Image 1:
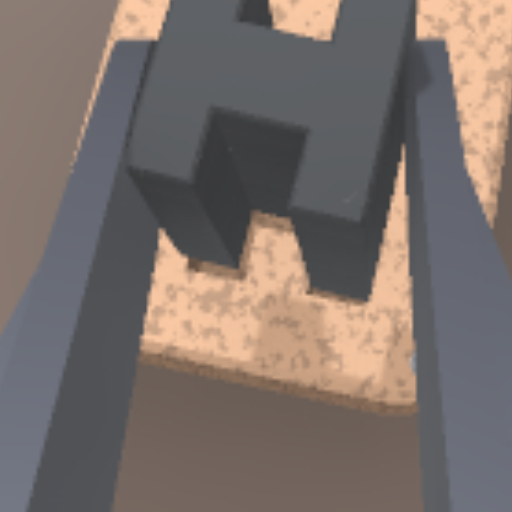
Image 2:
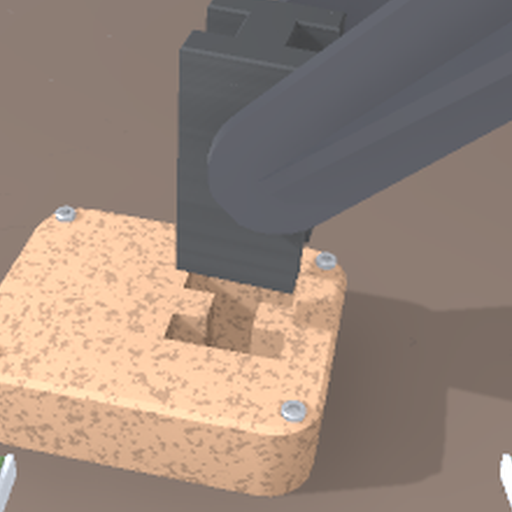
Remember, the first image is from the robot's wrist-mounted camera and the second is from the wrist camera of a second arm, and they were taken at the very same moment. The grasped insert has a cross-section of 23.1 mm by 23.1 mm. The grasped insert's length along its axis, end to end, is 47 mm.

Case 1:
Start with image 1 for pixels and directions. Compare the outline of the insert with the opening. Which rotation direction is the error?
Clockwise

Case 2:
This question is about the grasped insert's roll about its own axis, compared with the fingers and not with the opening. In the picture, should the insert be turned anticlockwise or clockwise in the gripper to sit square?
anticlockwise

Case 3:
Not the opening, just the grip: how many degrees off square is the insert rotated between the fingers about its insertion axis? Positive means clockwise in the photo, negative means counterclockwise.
14°

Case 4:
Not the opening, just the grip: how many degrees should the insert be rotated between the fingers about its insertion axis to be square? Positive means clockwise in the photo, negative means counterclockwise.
-14°

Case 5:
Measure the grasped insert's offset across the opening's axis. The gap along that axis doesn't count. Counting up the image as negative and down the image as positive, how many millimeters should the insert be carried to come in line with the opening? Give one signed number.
-2.0 mm

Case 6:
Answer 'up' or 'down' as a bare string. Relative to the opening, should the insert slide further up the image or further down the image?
up

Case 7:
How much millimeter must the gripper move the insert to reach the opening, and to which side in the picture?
1.2 mm to the left

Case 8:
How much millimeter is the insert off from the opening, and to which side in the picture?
1.2 mm to the right
